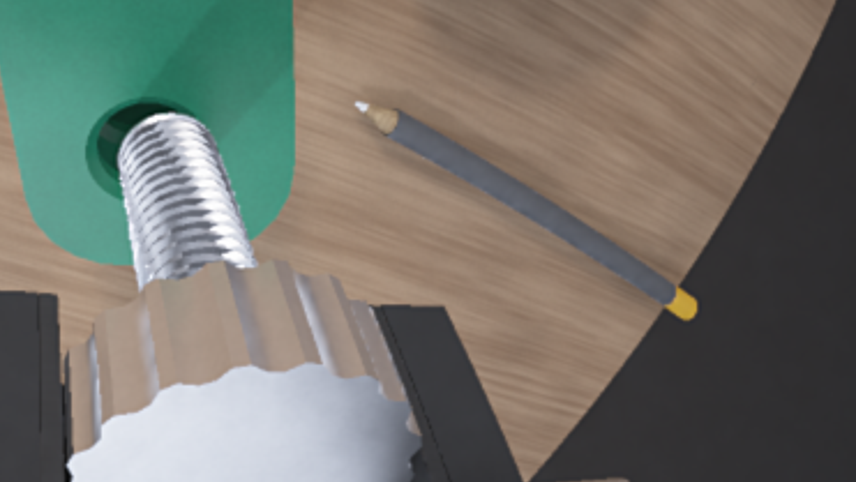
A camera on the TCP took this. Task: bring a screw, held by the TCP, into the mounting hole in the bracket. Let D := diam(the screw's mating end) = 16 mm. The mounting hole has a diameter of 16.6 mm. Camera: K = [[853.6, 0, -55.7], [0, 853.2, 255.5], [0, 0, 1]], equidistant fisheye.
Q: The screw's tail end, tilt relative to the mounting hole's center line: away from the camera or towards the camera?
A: away
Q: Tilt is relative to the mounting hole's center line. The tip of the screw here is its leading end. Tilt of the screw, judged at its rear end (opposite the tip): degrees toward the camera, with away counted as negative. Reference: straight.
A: -2°
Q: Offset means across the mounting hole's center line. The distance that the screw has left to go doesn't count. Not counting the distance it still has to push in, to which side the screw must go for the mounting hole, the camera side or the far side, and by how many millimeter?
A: To the far side, 1.9 mm.
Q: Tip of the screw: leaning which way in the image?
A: Left
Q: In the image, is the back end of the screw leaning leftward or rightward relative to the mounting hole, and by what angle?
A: Rightward, 2°
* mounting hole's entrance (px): (147, 152)
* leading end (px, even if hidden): (167, 154)
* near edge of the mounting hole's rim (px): (139, 108)
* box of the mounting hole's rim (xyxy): [97, 107, 197, 194]
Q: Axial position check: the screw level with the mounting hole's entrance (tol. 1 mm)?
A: no
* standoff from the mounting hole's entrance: 4.6 mm
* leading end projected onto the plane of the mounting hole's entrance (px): (164, 139)
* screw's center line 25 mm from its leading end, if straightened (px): (184, 250)
